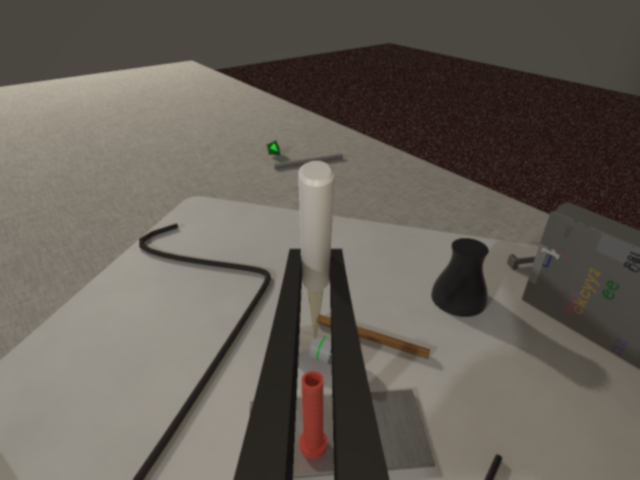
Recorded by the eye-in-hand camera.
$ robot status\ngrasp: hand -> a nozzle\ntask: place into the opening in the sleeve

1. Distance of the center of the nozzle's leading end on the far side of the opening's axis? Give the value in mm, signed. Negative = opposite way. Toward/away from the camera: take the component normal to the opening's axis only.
8.3

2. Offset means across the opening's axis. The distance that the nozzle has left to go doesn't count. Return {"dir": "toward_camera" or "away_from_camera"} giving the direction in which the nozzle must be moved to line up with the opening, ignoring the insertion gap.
{"dir": "toward_camera"}

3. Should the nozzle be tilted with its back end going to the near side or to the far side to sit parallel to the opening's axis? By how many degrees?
far side, 18°

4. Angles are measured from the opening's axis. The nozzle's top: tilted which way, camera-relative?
Toward the camera.

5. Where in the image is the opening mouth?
(312, 379)

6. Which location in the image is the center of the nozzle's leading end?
(315, 337)

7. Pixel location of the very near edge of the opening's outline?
(312, 386)

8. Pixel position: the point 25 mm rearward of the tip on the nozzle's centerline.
(315, 306)

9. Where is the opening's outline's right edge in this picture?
(320, 379)

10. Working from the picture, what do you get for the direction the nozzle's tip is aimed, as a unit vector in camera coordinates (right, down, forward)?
[-0.01, 0.61, 0.79]

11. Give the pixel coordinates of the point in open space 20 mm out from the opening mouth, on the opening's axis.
(311, 345)

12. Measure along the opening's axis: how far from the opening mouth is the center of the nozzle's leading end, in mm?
16.0 mm

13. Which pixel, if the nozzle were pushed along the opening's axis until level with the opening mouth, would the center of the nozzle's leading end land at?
(315, 364)

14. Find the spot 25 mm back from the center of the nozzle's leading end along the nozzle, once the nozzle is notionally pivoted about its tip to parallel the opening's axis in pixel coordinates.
(314, 290)
